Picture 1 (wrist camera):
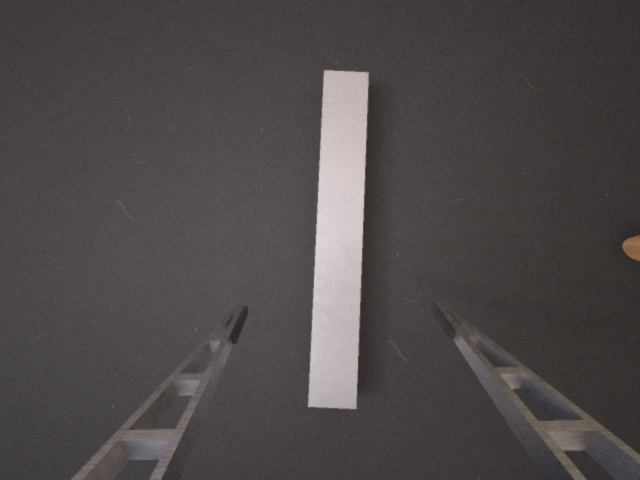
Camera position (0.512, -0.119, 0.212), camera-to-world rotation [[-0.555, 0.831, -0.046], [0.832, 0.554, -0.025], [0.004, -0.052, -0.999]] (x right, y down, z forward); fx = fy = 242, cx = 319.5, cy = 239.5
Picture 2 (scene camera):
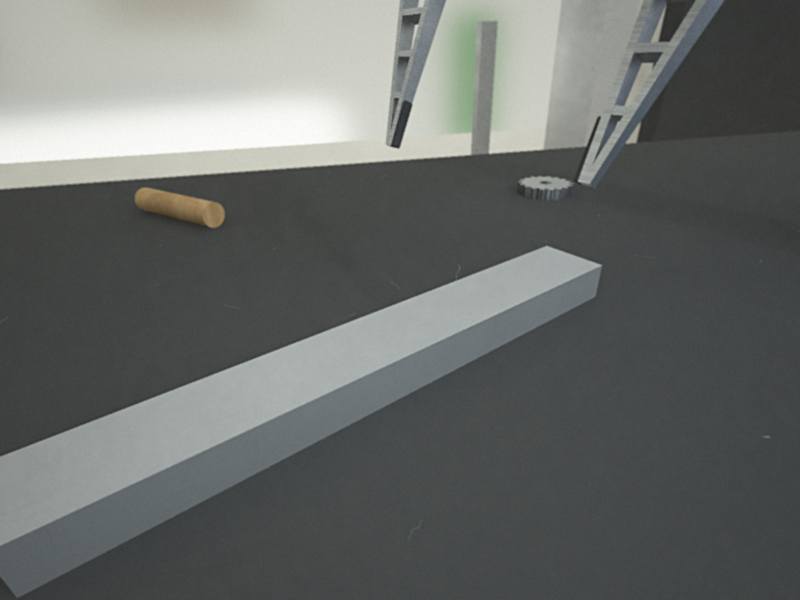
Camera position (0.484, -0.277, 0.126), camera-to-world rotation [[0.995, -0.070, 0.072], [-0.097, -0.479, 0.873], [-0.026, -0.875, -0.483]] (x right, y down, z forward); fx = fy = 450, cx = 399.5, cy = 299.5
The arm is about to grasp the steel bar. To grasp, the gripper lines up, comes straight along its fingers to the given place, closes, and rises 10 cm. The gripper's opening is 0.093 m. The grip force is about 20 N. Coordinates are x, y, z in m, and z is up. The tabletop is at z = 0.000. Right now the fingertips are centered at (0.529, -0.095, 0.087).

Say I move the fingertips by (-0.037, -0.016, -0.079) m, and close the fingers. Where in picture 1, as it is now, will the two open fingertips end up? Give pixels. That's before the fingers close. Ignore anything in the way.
(284, 239) and (394, 237)

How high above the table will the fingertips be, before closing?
0.008 m

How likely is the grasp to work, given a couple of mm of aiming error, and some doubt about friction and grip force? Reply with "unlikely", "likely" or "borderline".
borderline

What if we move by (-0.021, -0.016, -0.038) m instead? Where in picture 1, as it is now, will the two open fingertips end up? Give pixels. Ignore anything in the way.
(263, 257) and (401, 254)

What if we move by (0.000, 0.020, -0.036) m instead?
(289, 313) and (431, 311)

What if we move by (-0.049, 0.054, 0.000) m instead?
(388, 288) and (569, 284)

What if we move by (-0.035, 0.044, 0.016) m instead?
(363, 306) and (571, 303)

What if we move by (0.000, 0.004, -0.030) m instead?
(267, 301) and (413, 298)

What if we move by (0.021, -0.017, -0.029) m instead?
(220, 311) and (368, 308)

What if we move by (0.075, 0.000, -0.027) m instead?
(191, 402) and (344, 399)
